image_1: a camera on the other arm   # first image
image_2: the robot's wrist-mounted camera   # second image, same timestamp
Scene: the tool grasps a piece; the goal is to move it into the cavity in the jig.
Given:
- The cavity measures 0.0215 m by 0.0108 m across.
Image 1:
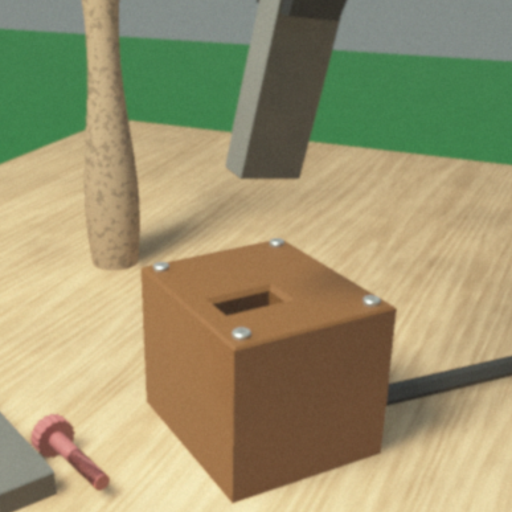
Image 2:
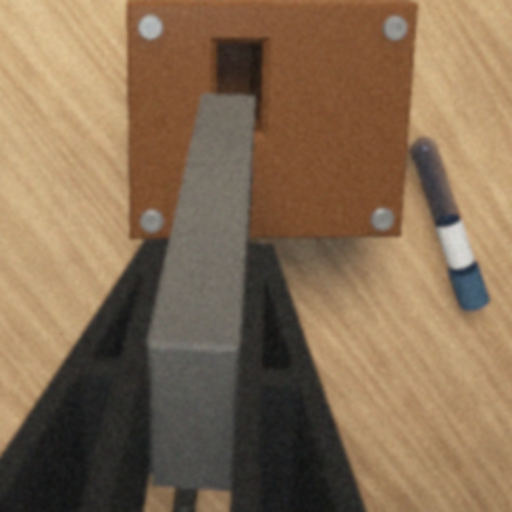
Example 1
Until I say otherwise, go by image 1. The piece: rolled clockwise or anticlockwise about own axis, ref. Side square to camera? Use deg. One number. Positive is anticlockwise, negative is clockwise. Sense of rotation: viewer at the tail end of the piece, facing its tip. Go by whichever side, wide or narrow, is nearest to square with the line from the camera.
+35.0

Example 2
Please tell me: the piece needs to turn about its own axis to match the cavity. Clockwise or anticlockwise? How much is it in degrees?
0.0 degrees

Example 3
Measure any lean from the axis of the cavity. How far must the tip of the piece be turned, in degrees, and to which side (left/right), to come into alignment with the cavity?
11.0 degrees, right

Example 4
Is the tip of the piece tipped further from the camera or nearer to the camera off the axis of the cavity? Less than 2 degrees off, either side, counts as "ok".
ok

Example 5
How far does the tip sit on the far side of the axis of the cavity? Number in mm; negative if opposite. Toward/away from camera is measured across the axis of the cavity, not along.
-4.9

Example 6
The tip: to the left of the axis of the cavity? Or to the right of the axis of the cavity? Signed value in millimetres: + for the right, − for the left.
+2.9
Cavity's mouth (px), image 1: (249, 299)
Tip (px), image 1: (262, 173)
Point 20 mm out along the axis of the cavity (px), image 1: (250, 240)
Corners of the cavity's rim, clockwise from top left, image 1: (211, 299), (269, 286), (287, 298), (228, 312)
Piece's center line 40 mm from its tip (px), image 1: (294, 32)
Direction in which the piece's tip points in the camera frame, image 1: [-0.17, 0.86, 0.48]
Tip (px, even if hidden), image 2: (227, 145)
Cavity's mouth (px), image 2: (239, 89)
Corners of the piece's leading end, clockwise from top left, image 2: (204, 95), (252, 96), (249, 192), (203, 190)
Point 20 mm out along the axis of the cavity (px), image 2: (247, 112)
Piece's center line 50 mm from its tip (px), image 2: (205, 321)
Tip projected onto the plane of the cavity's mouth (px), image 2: (215, 89)
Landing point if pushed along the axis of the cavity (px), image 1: (258, 306)
